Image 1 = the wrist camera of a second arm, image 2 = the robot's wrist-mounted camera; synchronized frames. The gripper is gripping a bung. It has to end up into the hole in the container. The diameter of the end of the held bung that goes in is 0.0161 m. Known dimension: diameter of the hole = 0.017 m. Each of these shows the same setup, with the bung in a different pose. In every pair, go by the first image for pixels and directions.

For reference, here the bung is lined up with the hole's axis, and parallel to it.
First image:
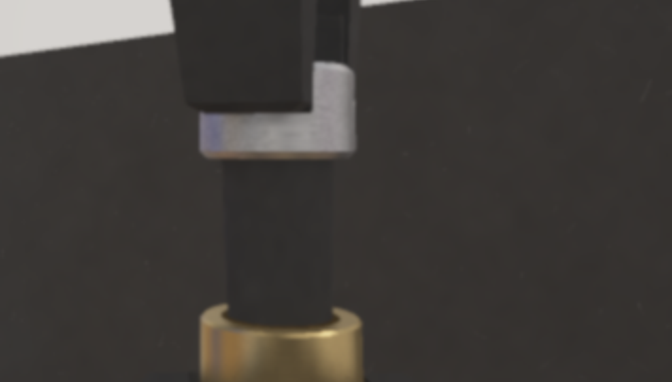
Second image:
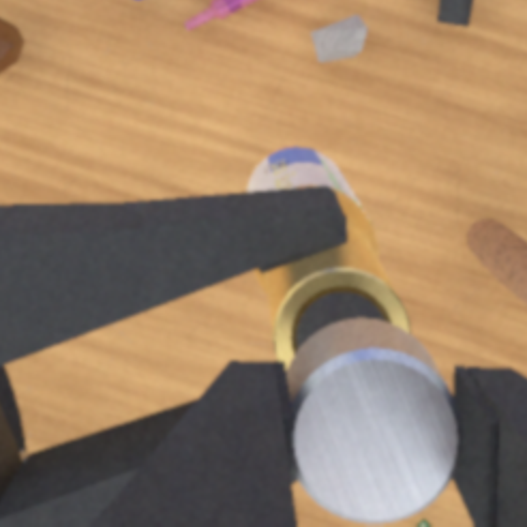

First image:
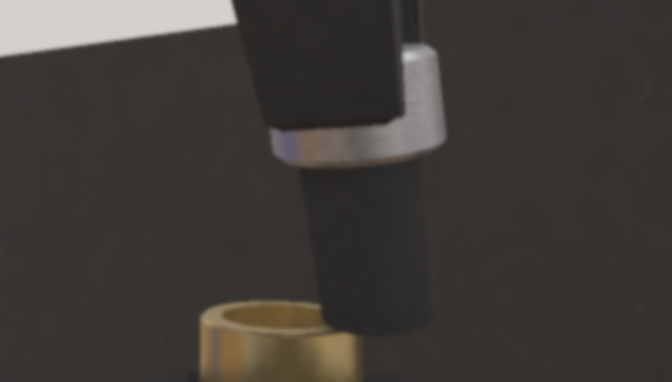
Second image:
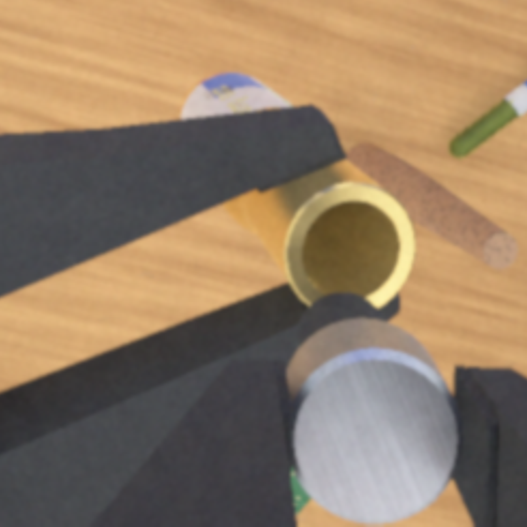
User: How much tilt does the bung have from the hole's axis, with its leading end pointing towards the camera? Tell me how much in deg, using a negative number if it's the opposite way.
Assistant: -10

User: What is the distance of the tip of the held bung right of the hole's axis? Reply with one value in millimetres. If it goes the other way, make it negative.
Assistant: +13

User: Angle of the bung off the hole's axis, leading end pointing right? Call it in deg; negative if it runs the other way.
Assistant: +5

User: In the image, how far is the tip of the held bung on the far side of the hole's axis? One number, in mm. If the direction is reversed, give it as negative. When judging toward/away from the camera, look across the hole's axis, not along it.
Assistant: -4
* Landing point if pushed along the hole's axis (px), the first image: [378, 326]

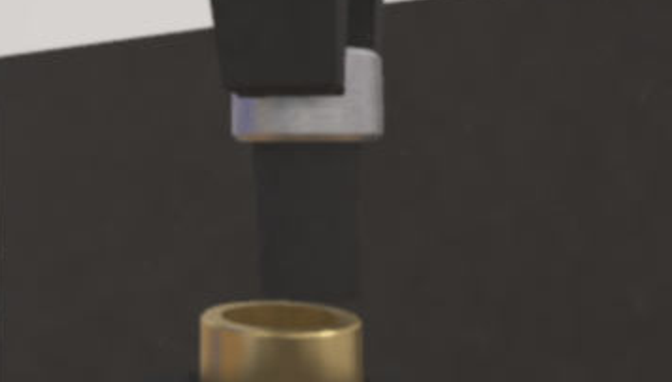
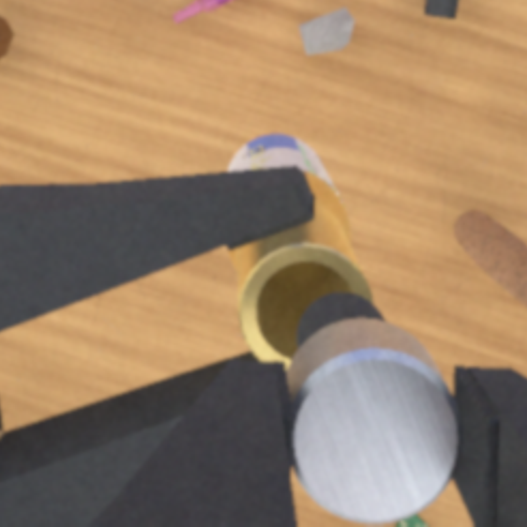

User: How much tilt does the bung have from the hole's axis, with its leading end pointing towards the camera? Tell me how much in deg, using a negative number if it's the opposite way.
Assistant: 0

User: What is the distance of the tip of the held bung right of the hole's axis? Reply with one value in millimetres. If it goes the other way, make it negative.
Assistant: +4

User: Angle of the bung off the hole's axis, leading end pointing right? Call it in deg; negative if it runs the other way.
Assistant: 0

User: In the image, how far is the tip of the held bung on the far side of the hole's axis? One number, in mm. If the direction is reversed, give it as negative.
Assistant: +5
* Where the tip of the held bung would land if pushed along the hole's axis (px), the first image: [310, 310]

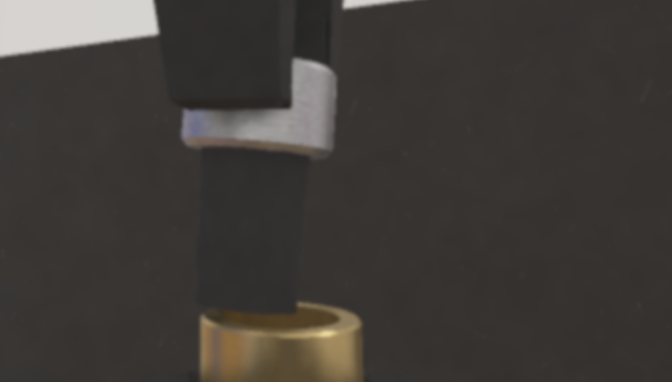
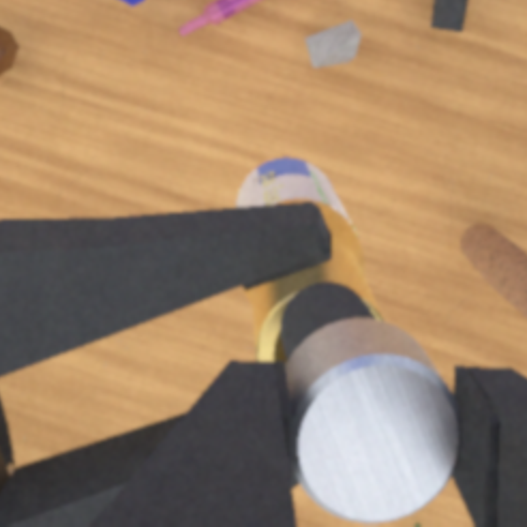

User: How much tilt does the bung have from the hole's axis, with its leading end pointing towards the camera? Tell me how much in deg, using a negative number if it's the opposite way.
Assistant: +4

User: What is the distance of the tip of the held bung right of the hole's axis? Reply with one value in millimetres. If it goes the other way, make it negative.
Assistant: -5

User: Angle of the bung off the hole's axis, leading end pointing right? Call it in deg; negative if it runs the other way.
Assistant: -5

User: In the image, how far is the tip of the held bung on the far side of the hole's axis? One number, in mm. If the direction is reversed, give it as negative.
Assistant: +1
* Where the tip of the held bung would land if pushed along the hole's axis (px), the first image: [244, 313]

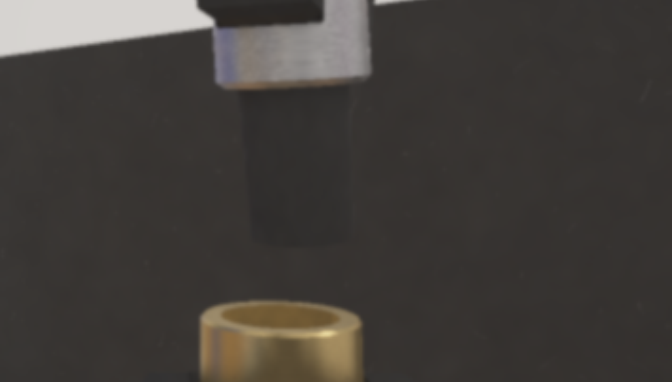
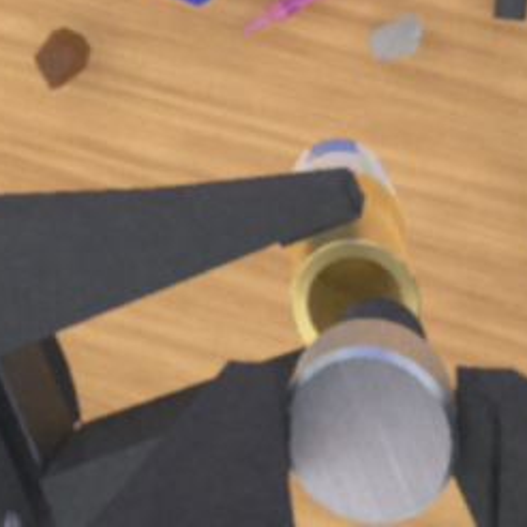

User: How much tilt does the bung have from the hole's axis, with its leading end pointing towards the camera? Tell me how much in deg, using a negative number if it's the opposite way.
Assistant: -6

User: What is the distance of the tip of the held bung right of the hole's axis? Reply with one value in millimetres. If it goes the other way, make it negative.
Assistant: +3

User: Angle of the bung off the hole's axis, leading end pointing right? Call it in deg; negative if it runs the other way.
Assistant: +2

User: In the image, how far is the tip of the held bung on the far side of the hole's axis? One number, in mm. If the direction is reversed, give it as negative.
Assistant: +3
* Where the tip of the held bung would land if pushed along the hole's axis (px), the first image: [303, 312]

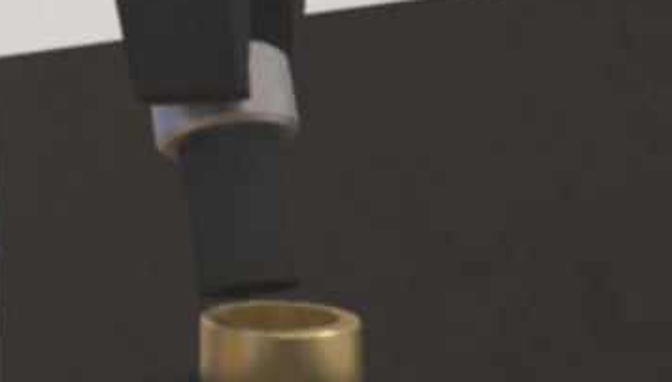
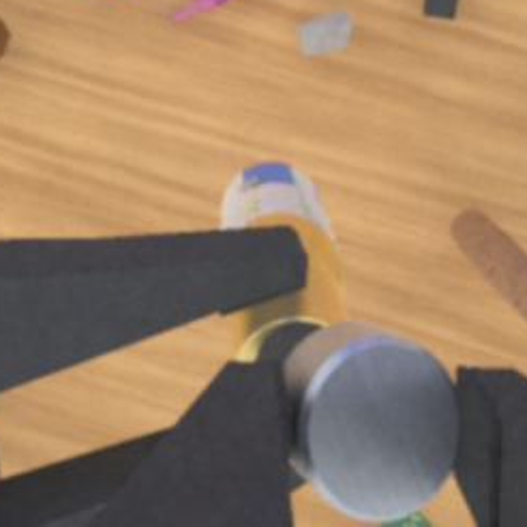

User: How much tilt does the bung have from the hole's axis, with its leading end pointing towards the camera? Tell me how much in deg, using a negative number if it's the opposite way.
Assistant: +17

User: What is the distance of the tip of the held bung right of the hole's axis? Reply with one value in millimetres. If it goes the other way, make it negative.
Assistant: -4

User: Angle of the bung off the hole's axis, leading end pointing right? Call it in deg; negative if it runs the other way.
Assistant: +8

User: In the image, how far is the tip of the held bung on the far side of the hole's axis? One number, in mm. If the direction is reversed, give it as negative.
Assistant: +1
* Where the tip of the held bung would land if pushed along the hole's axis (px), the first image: [250, 314]
